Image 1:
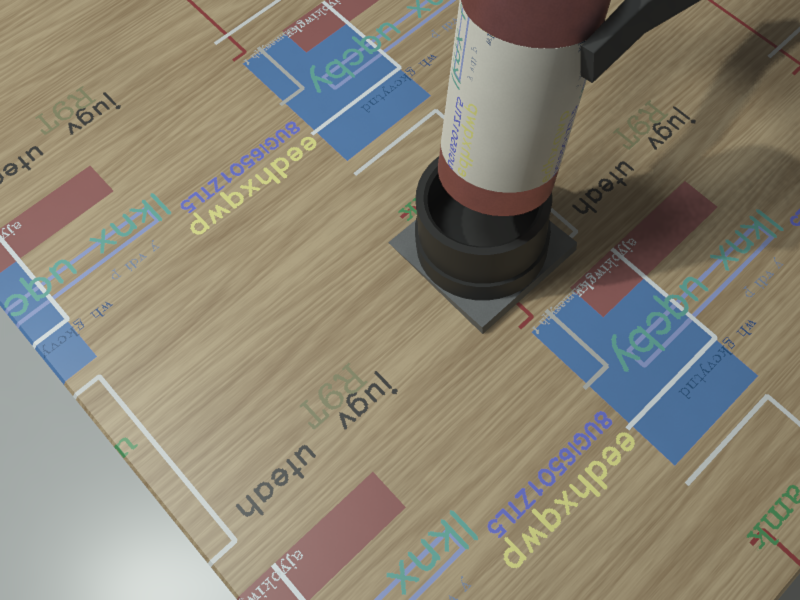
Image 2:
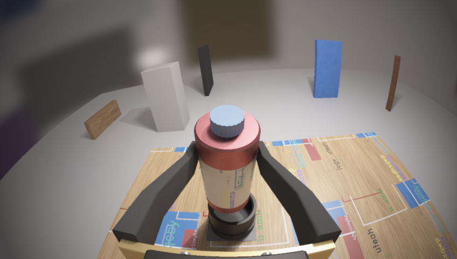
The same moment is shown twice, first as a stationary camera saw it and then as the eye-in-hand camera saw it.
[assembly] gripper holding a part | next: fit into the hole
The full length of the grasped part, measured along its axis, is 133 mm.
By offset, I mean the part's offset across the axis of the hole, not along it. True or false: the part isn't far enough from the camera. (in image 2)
True

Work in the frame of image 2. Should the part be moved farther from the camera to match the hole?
Yes

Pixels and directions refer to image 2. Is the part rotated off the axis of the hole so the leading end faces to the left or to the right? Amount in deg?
0 degrees

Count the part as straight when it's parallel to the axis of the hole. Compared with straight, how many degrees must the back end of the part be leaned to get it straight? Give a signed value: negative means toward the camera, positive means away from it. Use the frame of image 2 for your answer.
+10°

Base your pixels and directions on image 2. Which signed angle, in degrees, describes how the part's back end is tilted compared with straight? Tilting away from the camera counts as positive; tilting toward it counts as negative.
-10°
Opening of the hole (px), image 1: (483, 196)
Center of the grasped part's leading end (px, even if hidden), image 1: (495, 174)
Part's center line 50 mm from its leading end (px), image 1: (513, 94)
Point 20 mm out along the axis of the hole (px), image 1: (484, 173)
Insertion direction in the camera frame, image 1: [0.07, 0.46, 0.88]
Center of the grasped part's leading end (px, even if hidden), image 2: (227, 194)
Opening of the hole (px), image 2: (232, 204)
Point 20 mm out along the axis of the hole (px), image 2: (232, 195)
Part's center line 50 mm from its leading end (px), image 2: (227, 174)
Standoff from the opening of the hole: 23.7 mm
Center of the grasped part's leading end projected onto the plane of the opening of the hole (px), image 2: (227, 204)
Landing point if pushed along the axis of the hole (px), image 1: (494, 201)
